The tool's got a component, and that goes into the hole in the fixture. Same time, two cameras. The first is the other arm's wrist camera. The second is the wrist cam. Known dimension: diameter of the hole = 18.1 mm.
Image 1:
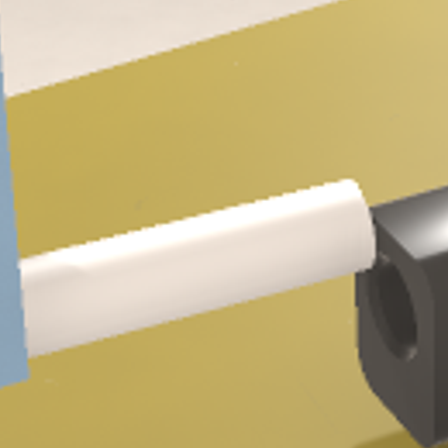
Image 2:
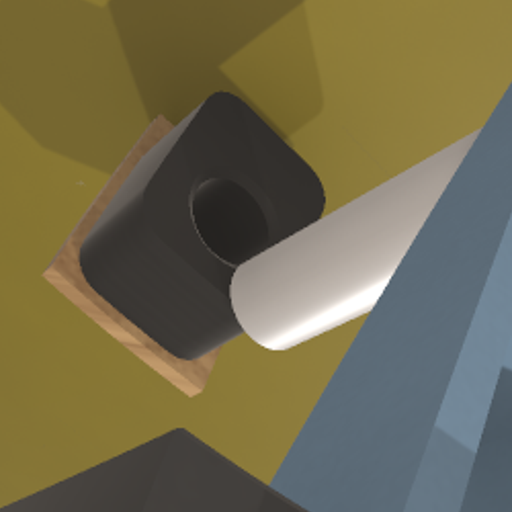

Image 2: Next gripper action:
Tilt the component's rear end 2 degrees toward the top of the picture, pivoting on its leading end. Move the component 1.65 cm toward the top of the picture and 0.59 cm away from the viewer. Then slide it straight in.
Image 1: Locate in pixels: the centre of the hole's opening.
(391, 307)
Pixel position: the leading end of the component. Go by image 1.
(356, 224)
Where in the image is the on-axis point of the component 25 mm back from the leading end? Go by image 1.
(237, 255)
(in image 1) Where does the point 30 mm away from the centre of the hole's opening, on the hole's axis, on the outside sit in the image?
(251, 349)
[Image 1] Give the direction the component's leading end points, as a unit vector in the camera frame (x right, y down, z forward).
[0.90, -0.30, 0.31]
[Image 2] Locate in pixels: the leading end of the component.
(268, 304)
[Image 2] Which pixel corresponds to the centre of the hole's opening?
(236, 217)
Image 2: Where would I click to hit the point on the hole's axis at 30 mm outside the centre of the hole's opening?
(338, 145)
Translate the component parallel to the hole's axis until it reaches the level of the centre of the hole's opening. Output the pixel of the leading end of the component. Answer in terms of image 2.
(266, 305)
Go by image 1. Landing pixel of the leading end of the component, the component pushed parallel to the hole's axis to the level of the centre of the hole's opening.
(359, 224)
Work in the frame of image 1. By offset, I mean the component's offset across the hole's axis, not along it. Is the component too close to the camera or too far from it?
Too far
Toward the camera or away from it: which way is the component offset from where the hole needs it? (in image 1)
Away
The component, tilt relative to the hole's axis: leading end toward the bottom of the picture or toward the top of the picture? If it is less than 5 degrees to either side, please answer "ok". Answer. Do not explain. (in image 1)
ok
